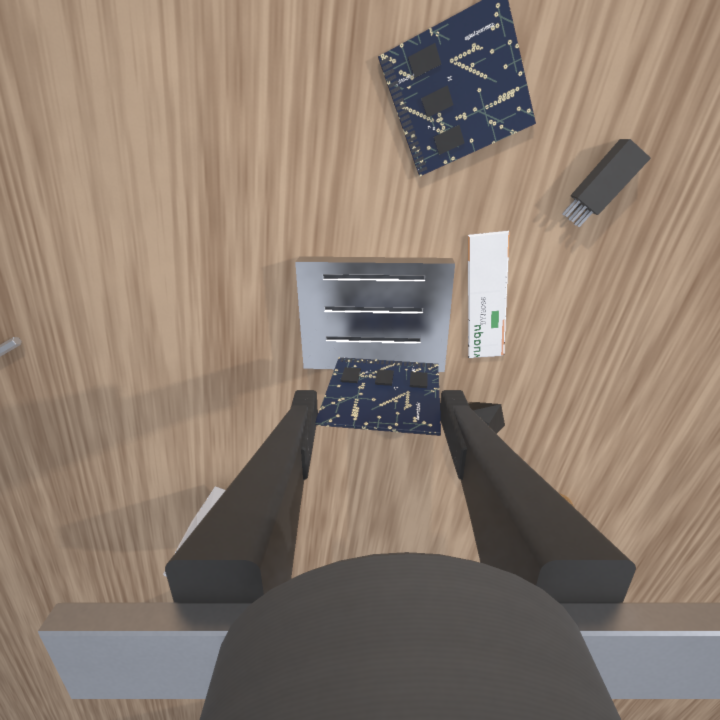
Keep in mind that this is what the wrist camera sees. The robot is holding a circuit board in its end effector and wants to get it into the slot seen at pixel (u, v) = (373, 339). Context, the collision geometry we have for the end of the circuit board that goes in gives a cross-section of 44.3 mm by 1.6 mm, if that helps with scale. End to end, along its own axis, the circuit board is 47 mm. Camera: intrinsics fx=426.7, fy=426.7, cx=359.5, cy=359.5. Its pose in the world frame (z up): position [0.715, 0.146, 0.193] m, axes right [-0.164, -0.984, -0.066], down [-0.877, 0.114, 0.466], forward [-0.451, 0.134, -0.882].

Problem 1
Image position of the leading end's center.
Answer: [387, 361]

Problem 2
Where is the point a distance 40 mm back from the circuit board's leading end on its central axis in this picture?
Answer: [378, 416]

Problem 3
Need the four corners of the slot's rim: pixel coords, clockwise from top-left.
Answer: [326, 336], [420, 338], [420, 342], [326, 340]

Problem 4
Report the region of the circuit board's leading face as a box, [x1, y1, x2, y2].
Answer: [339, 356, 437, 366]

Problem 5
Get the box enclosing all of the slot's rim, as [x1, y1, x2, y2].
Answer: [326, 336, 420, 342]

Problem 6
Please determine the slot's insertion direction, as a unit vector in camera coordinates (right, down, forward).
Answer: [0.07, -0.47, 0.88]

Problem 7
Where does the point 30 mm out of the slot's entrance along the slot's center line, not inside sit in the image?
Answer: [370, 370]

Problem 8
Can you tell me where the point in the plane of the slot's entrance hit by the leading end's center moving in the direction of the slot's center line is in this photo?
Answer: [388, 346]

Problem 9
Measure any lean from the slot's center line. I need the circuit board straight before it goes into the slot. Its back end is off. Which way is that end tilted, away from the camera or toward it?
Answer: Away from the camera.

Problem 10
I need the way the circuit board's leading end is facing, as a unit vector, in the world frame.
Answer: [0.03, -0.08, -1.00]

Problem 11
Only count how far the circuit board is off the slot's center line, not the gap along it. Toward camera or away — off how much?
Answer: 3 mm away from the camera.

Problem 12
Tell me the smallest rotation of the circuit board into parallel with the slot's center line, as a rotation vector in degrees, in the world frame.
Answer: [4, 2, 0]

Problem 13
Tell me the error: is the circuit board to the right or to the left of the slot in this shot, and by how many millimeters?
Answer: To the right, 7 millimeters

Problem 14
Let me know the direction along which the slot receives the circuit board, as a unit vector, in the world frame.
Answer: [0.00, 0.00, -1.00]

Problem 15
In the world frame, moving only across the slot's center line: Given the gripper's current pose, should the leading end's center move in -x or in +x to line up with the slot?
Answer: +x

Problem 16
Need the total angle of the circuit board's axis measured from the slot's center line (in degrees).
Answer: 5°
